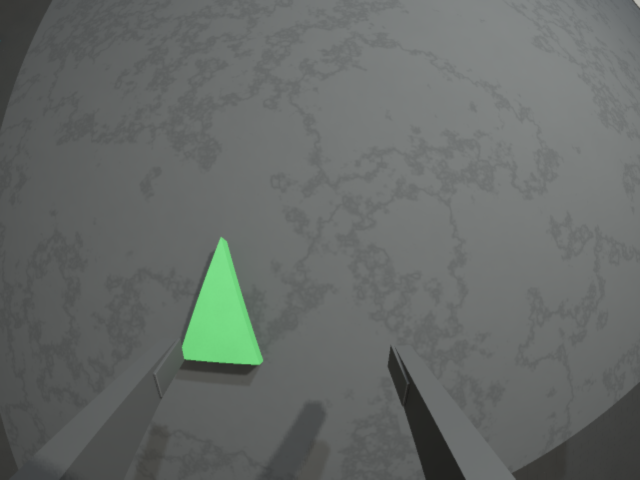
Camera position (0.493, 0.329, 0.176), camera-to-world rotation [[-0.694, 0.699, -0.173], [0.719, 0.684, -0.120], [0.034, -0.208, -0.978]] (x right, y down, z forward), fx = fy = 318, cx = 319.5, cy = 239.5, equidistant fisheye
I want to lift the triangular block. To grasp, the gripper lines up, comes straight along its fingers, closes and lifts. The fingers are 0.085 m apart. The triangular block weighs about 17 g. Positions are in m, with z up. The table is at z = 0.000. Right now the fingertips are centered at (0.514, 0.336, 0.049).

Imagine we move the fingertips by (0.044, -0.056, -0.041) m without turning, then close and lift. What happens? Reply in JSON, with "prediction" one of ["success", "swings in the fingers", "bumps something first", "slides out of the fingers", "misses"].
{"prediction": "bumps something first"}
